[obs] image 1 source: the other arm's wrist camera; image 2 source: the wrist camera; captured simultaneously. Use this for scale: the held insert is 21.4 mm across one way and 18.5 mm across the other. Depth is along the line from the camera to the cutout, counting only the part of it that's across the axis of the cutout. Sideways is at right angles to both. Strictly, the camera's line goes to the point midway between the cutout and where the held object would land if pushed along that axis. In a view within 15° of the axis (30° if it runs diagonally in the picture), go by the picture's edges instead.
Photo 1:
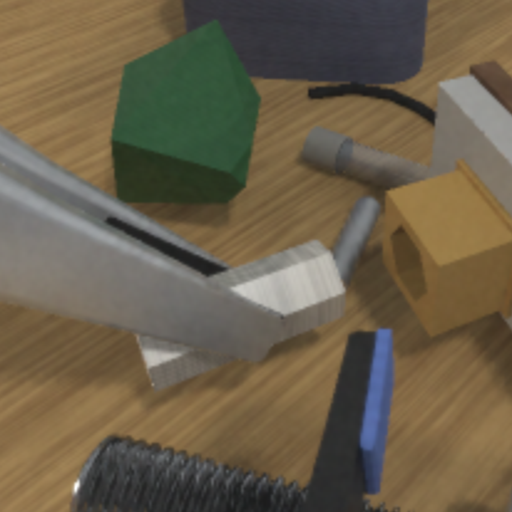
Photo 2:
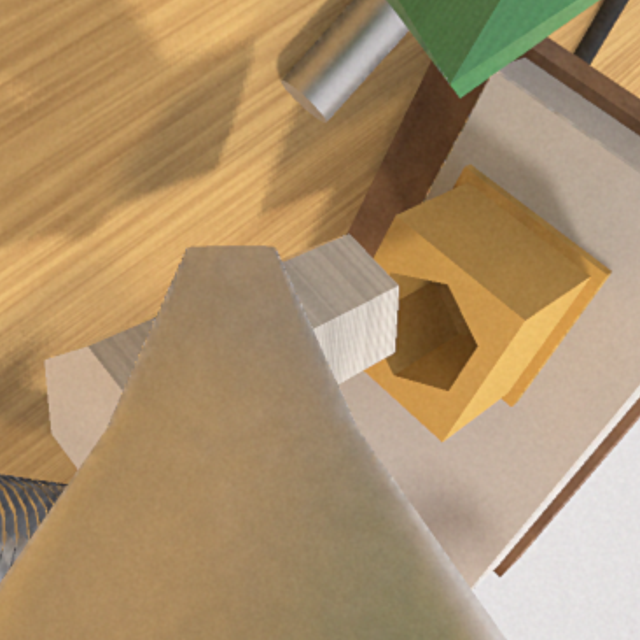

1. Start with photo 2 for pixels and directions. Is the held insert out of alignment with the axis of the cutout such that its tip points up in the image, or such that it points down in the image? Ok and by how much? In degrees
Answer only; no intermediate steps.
1.1 deg down
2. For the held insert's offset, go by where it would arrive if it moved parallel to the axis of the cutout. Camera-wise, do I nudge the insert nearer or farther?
farther
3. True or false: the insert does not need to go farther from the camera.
False
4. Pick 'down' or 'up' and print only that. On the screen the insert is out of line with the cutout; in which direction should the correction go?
down
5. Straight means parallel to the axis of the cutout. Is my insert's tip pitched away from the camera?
No.
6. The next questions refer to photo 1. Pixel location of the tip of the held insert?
[330, 277]
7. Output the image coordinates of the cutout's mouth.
[408, 263]
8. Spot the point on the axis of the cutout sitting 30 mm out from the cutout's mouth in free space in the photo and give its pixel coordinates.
[297, 300]
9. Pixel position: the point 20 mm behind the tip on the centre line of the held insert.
[256, 305]
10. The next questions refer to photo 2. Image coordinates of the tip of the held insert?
[346, 300]
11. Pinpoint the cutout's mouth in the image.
[419, 331]
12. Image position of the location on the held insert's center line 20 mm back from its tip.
[254, 345]
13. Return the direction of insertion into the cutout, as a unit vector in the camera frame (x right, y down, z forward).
[0.68, -0.31, 0.66]
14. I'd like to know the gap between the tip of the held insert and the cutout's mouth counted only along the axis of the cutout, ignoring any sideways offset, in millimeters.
17.7
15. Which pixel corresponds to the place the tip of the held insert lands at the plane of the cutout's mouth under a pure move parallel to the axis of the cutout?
[412, 265]
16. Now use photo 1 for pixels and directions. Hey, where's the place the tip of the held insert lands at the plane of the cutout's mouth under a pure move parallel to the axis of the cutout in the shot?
[391, 257]
